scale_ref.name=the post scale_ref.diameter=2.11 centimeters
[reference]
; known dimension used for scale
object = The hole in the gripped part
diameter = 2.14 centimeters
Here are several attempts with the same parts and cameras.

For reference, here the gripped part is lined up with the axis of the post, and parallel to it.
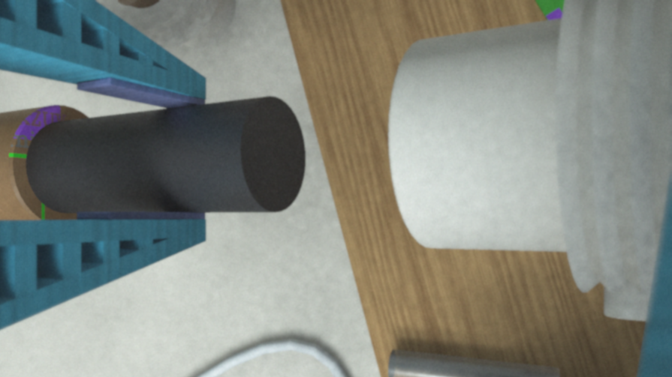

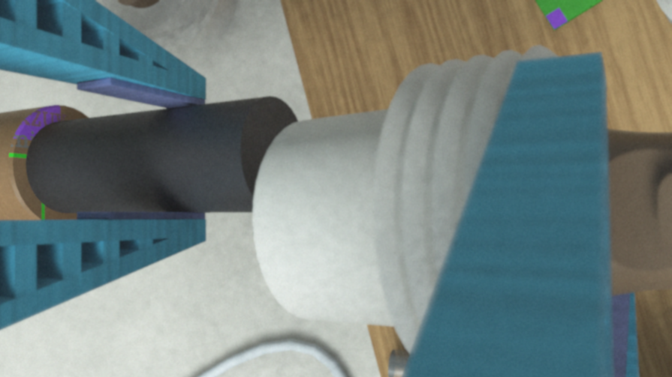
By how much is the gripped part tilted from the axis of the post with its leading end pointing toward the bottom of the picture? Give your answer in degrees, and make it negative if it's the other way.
+2

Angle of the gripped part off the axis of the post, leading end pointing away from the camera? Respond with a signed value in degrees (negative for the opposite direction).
+3

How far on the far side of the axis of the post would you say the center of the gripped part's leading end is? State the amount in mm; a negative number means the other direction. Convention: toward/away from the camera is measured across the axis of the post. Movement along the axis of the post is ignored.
-6.9

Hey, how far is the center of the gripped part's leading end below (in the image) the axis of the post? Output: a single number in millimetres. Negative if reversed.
+11.5

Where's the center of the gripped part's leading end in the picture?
(313, 219)

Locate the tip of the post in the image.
(275, 154)

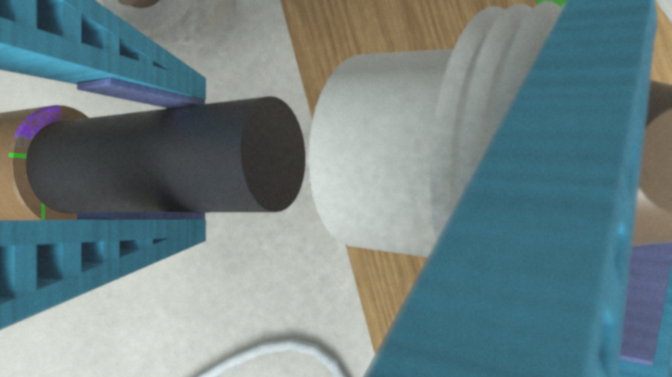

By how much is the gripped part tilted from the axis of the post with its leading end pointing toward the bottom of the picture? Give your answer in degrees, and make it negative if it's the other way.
-5

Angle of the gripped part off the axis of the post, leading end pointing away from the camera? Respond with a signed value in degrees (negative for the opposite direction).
+5

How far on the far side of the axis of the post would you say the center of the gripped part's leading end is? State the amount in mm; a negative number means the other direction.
+2.0

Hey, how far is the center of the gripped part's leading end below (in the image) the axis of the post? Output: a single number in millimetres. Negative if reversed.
+0.5

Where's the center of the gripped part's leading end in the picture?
(362, 152)

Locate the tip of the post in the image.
(275, 154)
